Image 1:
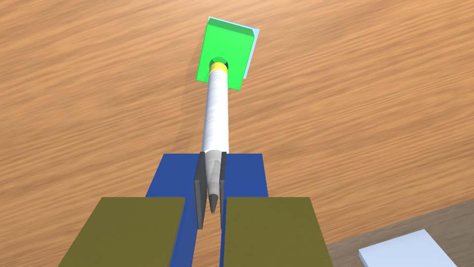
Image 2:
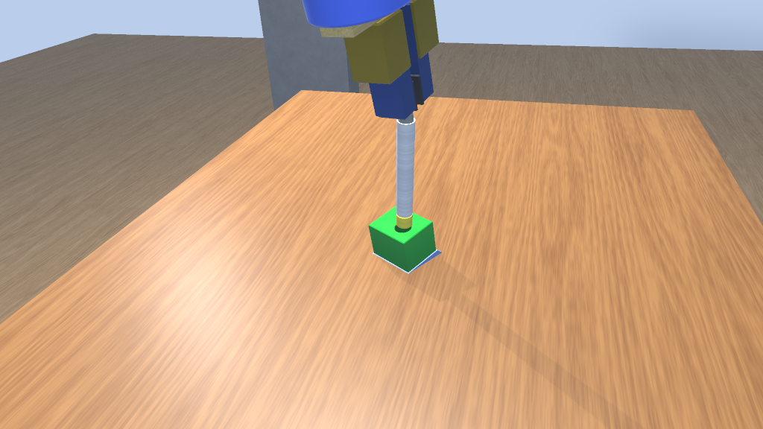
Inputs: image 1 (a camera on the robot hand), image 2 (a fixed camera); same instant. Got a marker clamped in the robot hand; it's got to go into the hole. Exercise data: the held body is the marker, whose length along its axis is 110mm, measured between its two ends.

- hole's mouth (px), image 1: [218, 66]
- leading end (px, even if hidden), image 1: [218, 70]
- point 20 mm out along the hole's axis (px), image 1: [217, 76]
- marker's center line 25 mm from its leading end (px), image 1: [217, 89]
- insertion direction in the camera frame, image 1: [-0.01, -0.49, 0.87]
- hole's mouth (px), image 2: [403, 227]
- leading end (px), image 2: [404, 224]
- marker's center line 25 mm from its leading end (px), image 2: [404, 196]
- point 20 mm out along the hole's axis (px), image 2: [399, 204]
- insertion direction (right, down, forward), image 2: [0.15, 0.80, 0.59]
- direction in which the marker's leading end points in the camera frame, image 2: [0.01, 0.77, 0.63]
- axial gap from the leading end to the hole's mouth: 3 mm
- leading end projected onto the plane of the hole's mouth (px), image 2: [404, 227]
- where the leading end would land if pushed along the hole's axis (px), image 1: [218, 68]
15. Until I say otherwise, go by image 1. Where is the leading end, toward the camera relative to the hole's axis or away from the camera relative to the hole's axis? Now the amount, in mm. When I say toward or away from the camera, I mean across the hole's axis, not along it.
away, 1 mm
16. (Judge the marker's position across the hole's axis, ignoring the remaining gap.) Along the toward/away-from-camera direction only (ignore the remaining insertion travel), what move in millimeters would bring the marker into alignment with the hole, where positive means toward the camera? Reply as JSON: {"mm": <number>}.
{"mm": 1}
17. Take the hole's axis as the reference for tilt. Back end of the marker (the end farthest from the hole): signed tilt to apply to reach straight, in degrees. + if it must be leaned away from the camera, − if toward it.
-8°
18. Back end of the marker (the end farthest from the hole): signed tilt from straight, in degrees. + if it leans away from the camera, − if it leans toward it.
8°
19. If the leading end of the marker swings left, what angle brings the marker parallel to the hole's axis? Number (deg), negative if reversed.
-3
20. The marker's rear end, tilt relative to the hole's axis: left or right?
right
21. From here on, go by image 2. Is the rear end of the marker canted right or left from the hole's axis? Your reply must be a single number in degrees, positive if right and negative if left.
7
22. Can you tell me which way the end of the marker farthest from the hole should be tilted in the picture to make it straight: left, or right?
Left
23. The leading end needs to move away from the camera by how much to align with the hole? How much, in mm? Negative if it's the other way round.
1
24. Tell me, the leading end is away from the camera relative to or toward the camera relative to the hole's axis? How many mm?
toward, 1 mm
